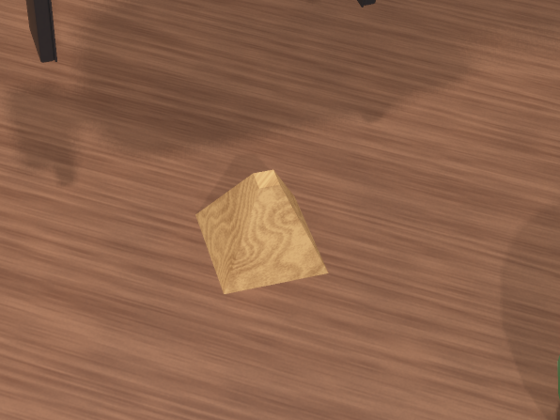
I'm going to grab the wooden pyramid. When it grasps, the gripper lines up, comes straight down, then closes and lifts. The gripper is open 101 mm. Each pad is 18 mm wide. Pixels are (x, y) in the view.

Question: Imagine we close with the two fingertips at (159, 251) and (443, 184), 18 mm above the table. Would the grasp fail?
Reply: No.
